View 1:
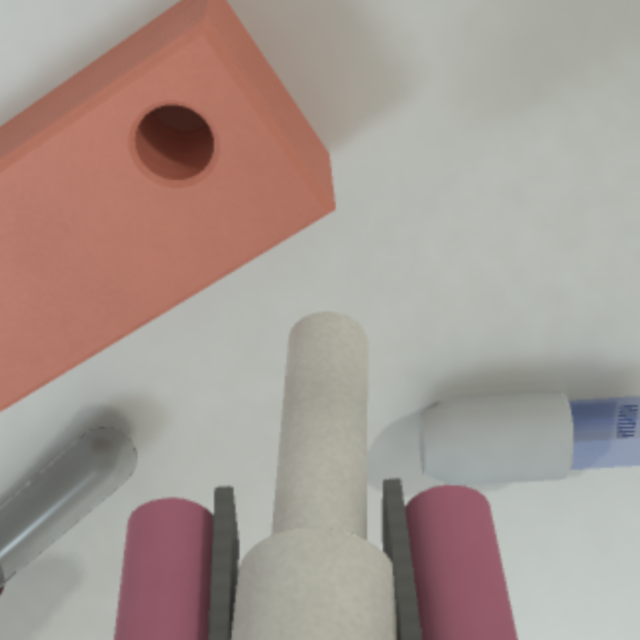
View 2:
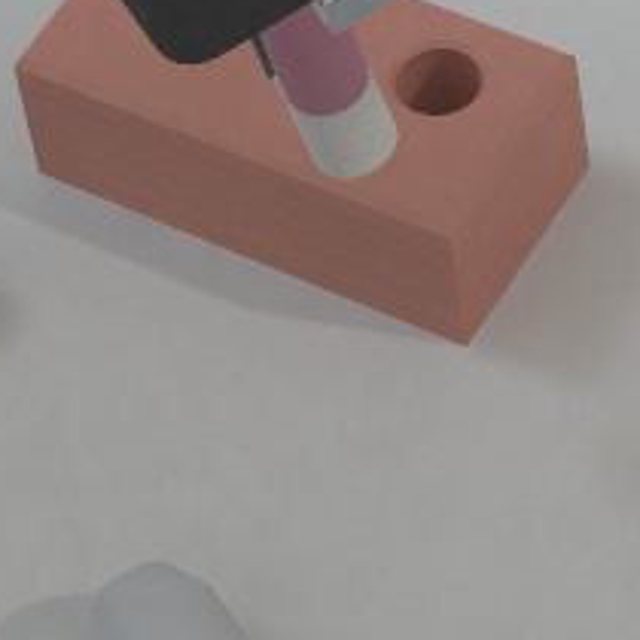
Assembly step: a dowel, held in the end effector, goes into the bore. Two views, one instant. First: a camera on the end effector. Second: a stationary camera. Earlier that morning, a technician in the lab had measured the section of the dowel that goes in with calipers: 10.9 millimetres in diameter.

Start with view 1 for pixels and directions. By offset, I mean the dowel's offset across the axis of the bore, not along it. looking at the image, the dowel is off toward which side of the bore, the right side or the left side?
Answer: the right side

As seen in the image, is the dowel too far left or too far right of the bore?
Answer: Too far right

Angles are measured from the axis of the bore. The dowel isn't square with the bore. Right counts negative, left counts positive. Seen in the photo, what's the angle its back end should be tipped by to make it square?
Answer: -3°

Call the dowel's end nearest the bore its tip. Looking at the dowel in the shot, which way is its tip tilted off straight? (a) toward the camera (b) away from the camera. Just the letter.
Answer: a

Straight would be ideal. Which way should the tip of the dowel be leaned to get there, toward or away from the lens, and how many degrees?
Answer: Away from the lens, 10°

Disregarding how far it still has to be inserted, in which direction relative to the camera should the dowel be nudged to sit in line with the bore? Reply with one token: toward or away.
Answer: toward
